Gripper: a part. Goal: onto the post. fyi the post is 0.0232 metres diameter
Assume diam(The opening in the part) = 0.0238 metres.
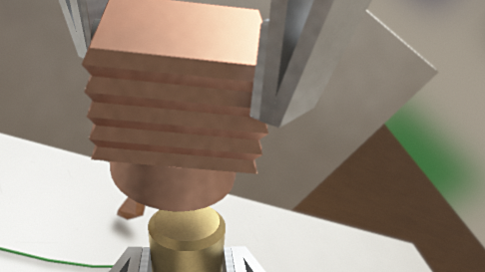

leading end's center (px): x=173, y=170
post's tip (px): x=186, y=219
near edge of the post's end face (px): x=187, y=241
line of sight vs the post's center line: 53°
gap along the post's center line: 13 mm
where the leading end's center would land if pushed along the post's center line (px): x=174, y=209
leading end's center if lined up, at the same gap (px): x=186, y=180

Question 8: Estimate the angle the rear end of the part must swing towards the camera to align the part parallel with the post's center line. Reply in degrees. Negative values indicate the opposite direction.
-6

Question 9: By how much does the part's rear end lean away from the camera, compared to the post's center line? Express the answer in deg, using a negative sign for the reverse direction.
-6

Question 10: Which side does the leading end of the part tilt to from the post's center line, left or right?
left

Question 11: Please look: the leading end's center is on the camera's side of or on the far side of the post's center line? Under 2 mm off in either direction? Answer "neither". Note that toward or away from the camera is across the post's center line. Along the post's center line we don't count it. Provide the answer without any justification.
far side

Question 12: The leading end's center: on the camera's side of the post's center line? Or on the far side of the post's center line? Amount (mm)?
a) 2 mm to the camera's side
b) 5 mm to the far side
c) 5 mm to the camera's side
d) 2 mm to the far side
b

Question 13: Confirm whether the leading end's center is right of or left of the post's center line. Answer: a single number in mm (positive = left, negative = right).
+4

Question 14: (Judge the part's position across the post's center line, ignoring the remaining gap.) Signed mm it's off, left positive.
4 mm
